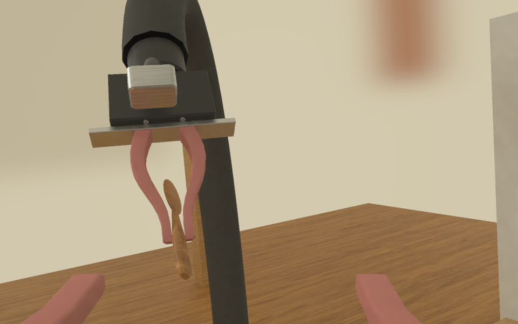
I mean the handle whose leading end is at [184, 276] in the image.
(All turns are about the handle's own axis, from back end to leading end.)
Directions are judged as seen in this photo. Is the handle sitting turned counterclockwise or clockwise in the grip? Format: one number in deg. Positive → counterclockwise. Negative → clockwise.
30
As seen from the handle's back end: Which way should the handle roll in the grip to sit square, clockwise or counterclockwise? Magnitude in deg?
counterclockwise, 30°
